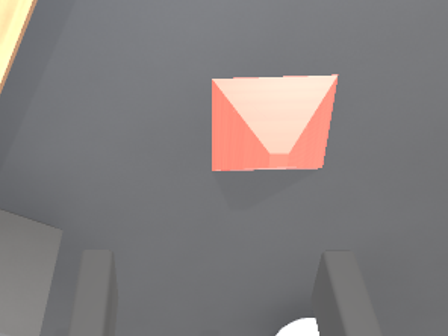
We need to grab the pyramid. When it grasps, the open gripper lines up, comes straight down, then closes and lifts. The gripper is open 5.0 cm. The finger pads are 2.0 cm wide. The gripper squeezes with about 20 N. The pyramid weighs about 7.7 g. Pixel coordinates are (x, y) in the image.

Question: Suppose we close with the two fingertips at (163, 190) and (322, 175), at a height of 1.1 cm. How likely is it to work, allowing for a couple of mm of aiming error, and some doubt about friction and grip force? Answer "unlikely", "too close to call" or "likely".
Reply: unlikely
